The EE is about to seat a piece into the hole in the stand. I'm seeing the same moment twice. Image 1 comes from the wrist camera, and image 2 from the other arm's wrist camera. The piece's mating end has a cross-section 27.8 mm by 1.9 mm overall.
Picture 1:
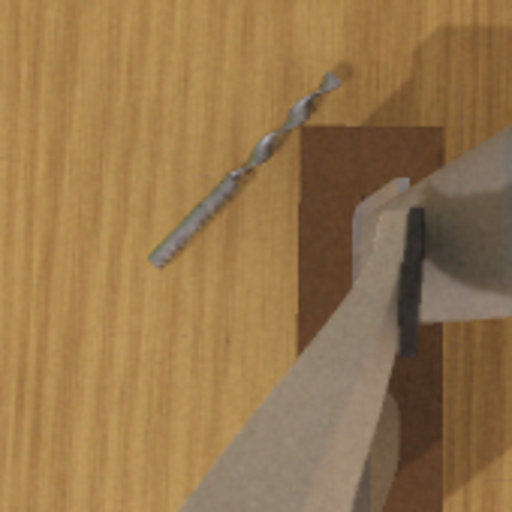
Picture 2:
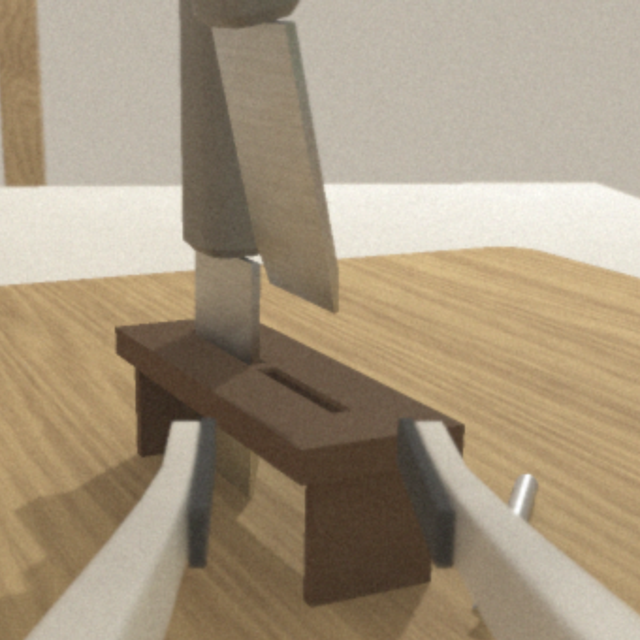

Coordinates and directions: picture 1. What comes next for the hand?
Swing the piece's back end 14° left, pivoting on its leading end. Shift the piece 2 mm right and 4 mm toward the top of the picture. Then slide it straight in.
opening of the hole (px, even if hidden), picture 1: [370, 264]
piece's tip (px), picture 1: [355, 281]
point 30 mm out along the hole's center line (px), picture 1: [359, 258]
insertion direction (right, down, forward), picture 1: [0.00, 0.06, 1.00]
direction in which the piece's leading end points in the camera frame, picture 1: [-0.23, 0.08, 0.97]
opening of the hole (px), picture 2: [301, 388]
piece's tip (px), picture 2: [302, 297]
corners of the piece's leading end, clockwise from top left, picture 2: [270, 283], [274, 282], [338, 312], [334, 313]
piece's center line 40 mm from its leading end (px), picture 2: [259, 70]
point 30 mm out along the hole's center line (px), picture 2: [305, 221]
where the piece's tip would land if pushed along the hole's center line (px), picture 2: [301, 382]
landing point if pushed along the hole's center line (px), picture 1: [361, 283]
